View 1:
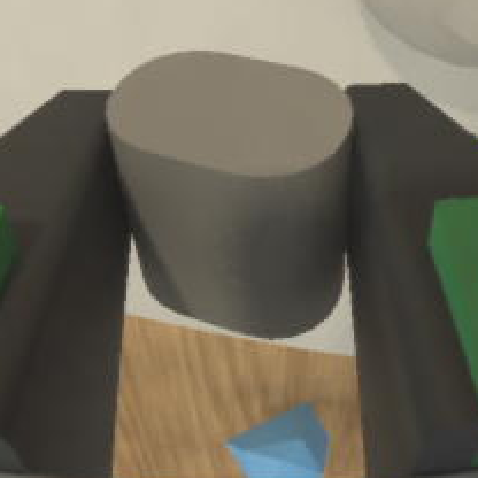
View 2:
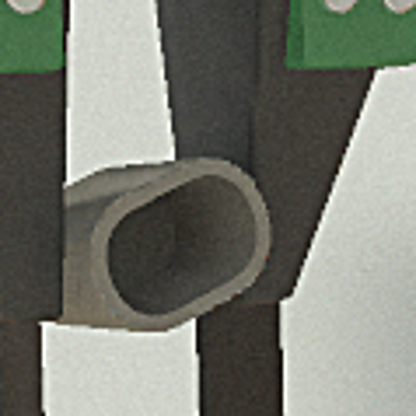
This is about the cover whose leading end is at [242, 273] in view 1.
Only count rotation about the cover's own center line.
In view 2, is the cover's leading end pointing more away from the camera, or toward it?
toward

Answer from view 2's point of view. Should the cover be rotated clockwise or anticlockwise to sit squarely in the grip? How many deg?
clockwise, 22 degrees
